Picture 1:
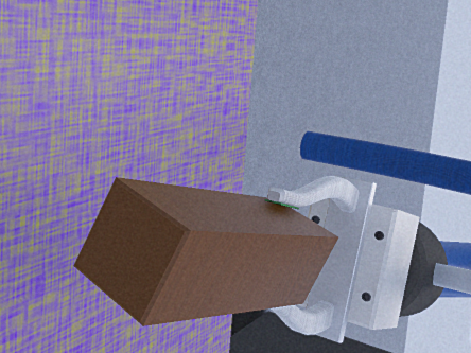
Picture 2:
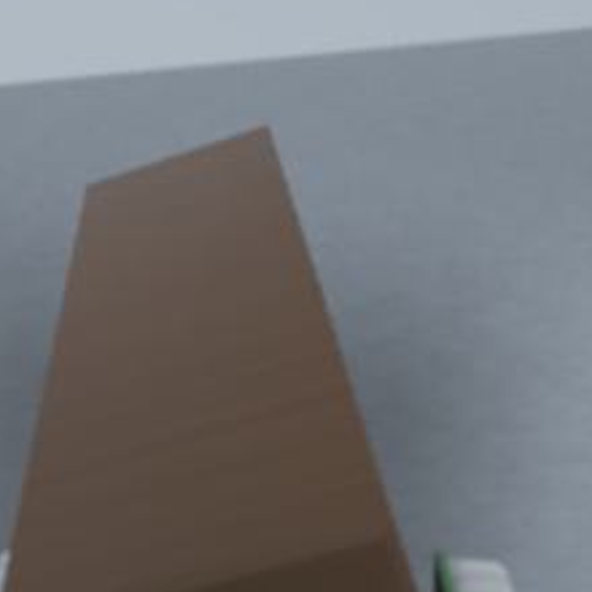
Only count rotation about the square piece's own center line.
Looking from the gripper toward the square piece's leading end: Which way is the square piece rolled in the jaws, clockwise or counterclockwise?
Counterclockwise
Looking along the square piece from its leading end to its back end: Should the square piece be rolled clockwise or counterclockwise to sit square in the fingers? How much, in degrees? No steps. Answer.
Counterclockwise, 17.2°
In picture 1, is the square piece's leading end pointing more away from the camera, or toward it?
Toward
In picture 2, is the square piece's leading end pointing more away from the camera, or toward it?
Away
